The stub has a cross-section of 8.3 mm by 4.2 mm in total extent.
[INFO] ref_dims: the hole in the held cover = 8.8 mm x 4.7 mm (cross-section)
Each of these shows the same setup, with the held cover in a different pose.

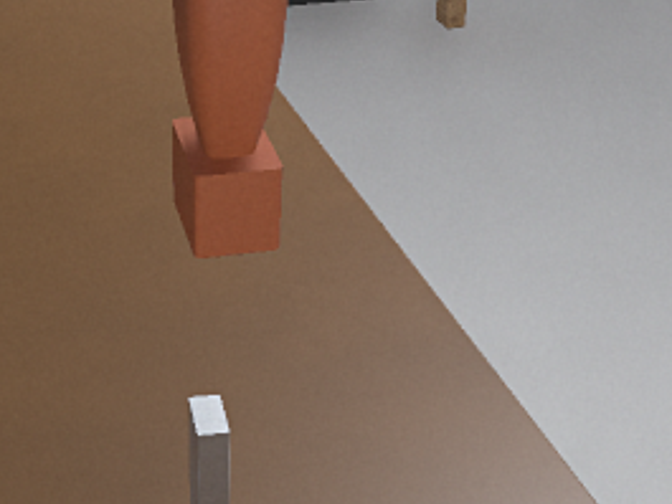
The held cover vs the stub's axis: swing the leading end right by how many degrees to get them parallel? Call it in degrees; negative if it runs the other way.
0

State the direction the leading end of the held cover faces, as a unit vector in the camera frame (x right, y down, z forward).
[-0.01, 0.89, 0.45]

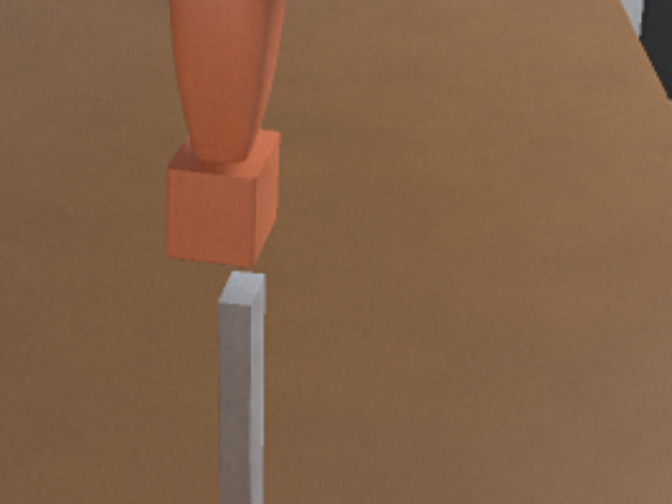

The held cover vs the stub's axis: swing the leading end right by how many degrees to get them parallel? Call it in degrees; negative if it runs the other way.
1

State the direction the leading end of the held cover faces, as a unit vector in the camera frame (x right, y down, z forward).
[-0.02, 0.94, 0.35]

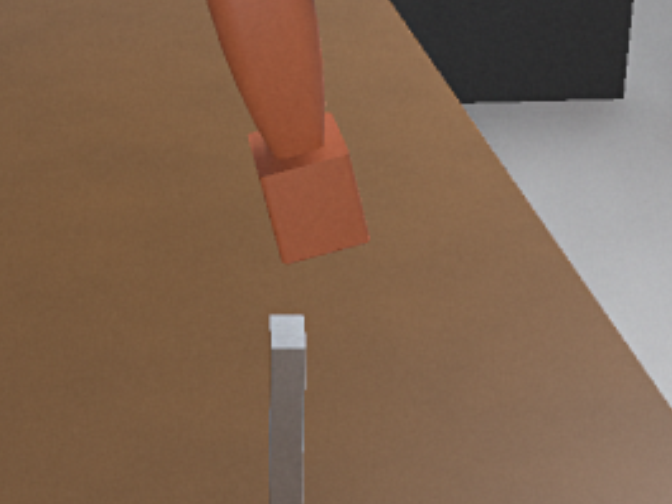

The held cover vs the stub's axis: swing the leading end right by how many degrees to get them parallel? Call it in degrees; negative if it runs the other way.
-14

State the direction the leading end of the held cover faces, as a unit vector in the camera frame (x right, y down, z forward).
[0.25, 0.91, 0.32]

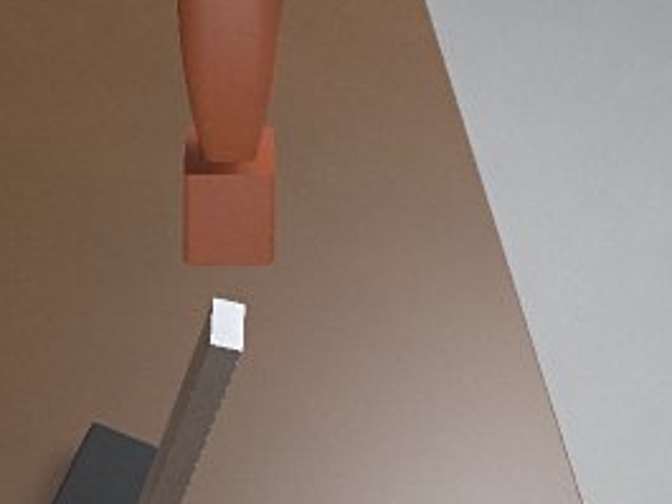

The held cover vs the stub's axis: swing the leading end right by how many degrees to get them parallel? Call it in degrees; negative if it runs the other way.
-18

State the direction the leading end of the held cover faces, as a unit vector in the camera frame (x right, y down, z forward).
[0.00, 0.94, 0.35]

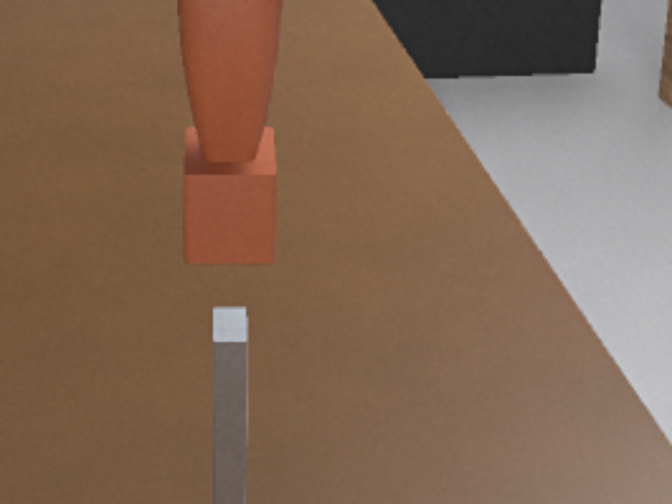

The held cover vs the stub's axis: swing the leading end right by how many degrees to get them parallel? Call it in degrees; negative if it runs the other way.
0

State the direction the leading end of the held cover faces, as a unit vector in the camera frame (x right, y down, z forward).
[0.00, 0.94, 0.35]
